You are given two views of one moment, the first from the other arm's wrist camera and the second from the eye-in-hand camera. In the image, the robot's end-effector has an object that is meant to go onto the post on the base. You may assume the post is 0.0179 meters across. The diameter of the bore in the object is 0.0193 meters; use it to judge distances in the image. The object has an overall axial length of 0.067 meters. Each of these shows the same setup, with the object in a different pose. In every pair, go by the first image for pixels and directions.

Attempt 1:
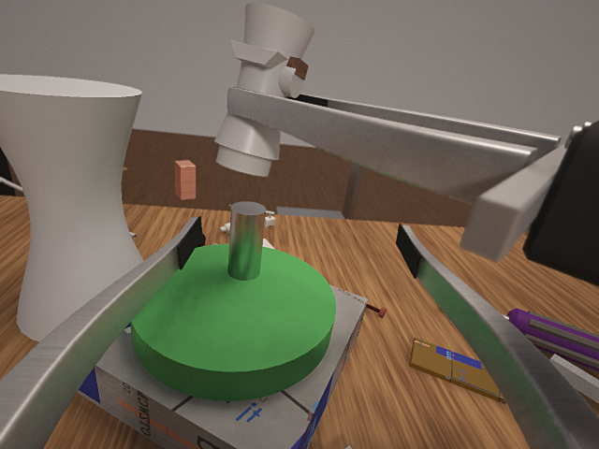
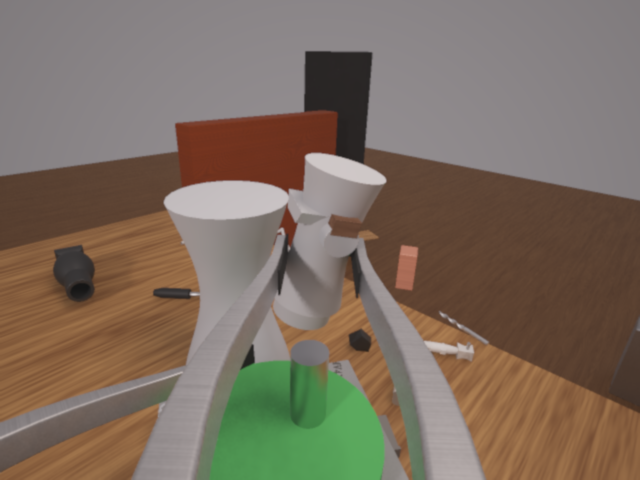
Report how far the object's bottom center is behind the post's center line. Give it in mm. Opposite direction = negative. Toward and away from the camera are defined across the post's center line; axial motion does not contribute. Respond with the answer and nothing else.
-1.6
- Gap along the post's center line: 21.1 mm

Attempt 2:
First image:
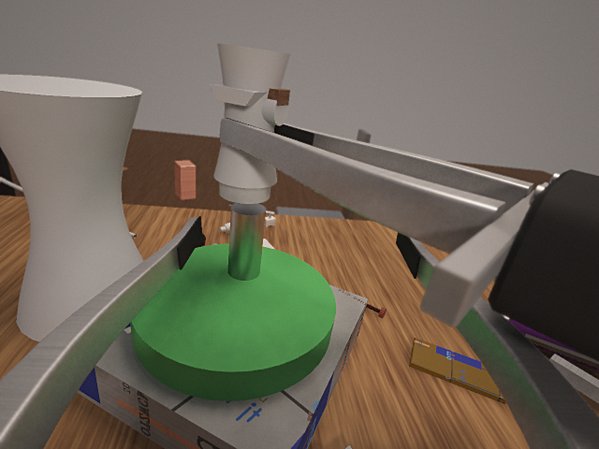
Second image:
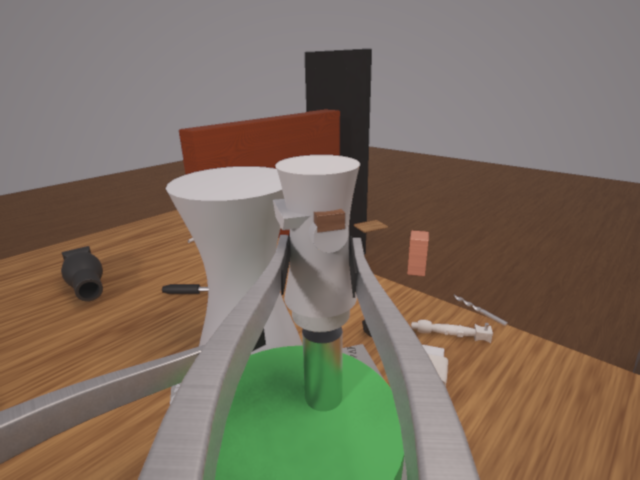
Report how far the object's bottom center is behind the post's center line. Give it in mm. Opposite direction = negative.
1.8
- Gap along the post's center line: 6.5 mm

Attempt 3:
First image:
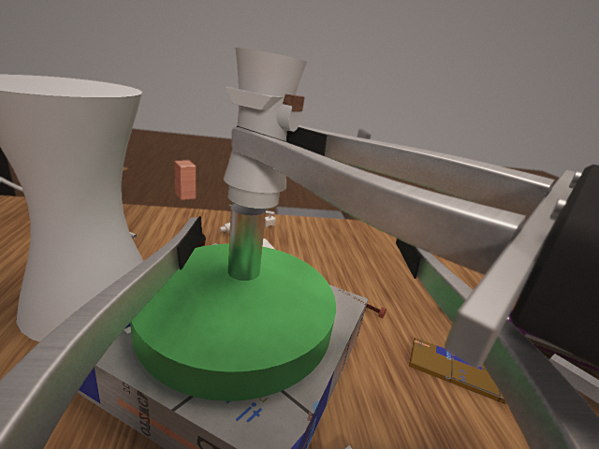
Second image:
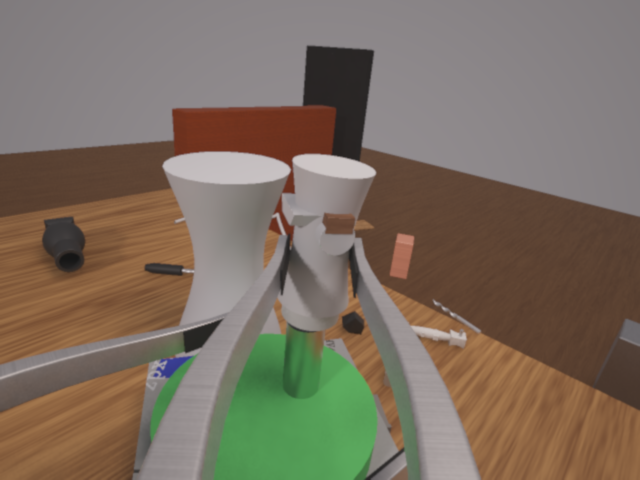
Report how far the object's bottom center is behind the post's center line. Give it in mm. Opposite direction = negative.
-0.5
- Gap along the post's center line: 5.2 mm

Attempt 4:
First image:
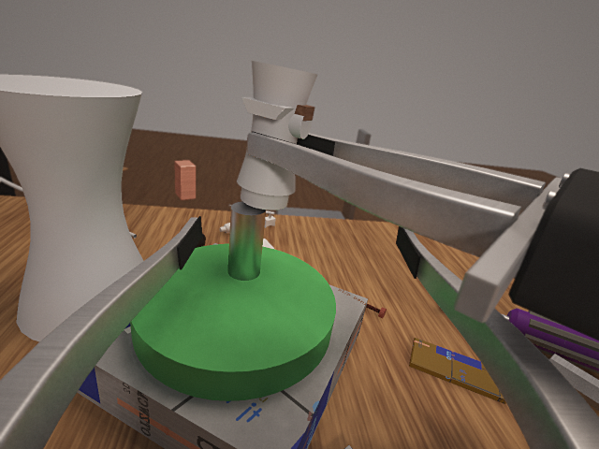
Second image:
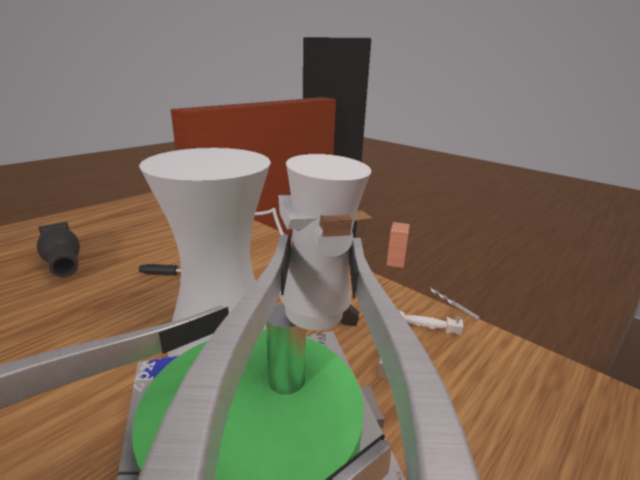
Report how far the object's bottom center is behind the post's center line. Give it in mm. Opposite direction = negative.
9.6
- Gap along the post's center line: 0.9 mm
